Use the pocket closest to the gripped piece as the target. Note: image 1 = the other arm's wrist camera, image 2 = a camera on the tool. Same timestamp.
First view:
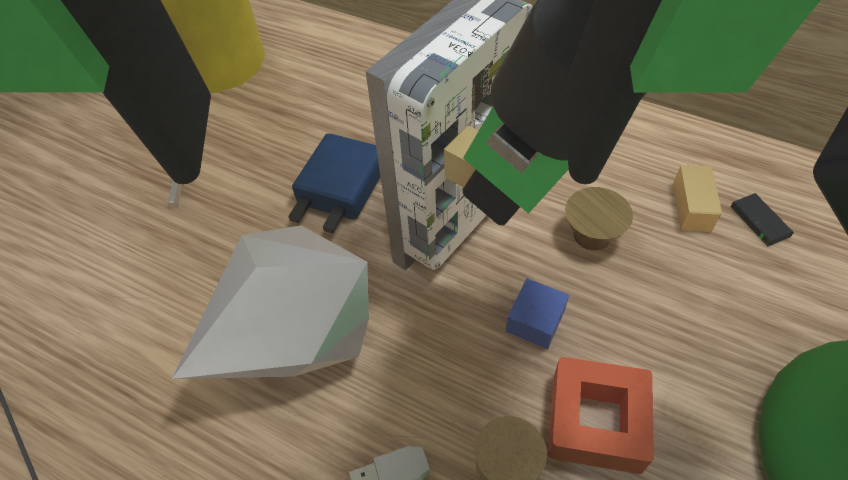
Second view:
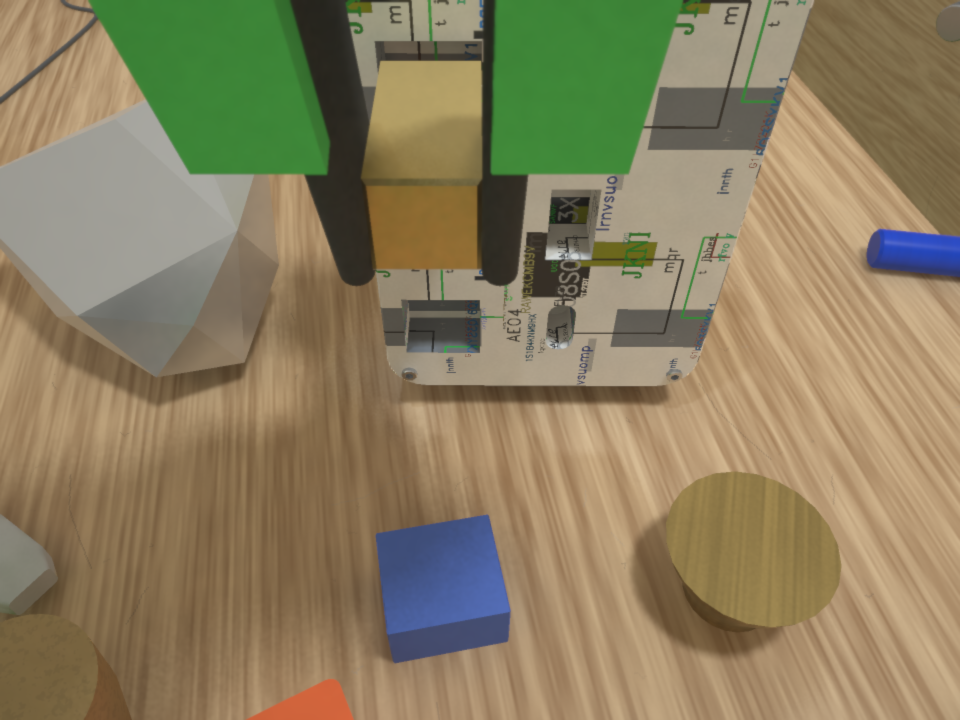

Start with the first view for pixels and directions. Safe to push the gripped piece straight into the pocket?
Yes. It's lined up and straight, so slide it straight in.

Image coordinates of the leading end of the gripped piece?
(455, 150)

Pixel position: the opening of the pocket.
(445, 146)

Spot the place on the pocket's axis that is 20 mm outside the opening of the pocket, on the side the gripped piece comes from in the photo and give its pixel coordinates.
(483, 167)

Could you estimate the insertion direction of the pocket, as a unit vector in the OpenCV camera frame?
[-0.78, -0.48, 0.39]

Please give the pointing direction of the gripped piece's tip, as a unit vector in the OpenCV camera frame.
[-0.79, -0.48, 0.39]

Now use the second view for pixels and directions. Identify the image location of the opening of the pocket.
(430, 90)

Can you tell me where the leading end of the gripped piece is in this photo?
(433, 104)

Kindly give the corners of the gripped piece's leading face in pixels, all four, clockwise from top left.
(385, 62), (476, 62), (476, 142), (392, 142)

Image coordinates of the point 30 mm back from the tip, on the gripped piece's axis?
(425, 206)

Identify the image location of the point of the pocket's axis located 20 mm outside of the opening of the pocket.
(425, 152)

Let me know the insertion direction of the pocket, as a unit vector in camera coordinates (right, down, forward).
[0.01, -0.74, 0.67]

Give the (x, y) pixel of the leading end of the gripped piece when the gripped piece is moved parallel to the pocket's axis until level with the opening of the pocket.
(434, 90)

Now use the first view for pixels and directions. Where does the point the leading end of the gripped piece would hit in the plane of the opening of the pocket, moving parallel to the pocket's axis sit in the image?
(446, 146)
